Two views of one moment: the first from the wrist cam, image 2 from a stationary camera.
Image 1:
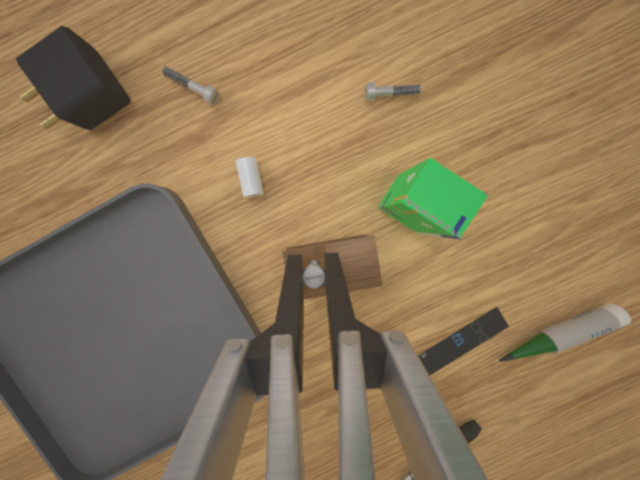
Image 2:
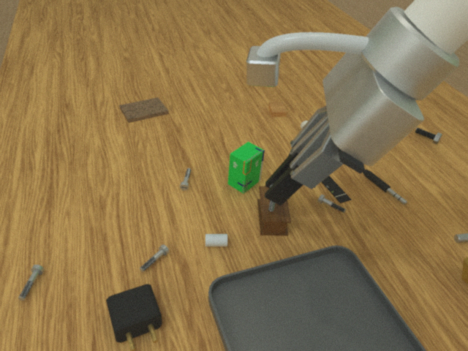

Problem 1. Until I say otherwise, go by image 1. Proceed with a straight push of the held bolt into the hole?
Yes. It's lined up and straight, so push it straight in.
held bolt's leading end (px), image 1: (313, 264)
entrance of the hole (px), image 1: (314, 264)
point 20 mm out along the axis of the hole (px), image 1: (314, 271)
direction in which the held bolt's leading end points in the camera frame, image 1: [-0.02, -0.09, 1.00]
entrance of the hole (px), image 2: (271, 209)
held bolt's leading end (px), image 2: (271, 209)
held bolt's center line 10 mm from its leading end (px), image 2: (272, 203)
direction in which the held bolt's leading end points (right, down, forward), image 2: [-0.07, 0.77, 0.63]
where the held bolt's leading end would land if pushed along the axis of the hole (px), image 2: (271, 209)
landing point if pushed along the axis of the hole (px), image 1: (313, 264)
